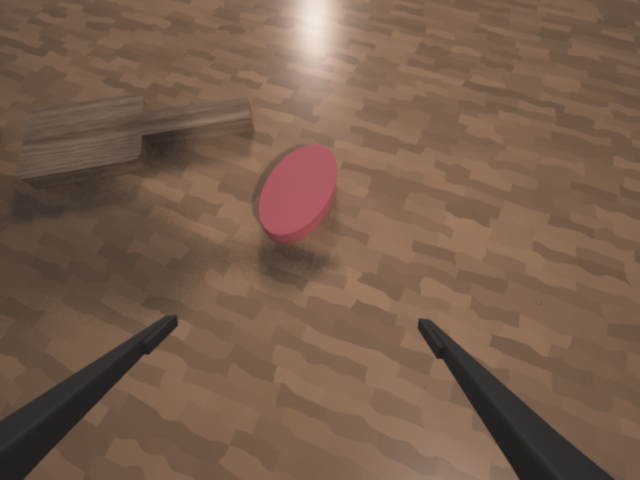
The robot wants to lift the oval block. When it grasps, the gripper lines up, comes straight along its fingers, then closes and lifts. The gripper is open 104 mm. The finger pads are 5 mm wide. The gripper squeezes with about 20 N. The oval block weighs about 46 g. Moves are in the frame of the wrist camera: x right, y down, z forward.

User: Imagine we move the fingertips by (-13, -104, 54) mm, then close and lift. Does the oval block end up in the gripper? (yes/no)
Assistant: no

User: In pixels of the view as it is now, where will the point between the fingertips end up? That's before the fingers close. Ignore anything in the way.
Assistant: (284, 130)

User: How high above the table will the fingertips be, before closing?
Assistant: 52 mm
